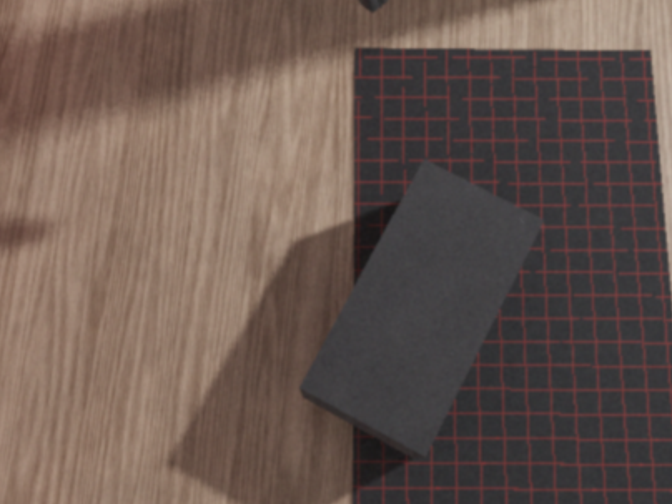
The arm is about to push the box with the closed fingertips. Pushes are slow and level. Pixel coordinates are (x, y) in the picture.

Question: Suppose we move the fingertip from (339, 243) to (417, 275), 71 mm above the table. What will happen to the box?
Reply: It slides, and turns clockwise by about 15° (seen from above).
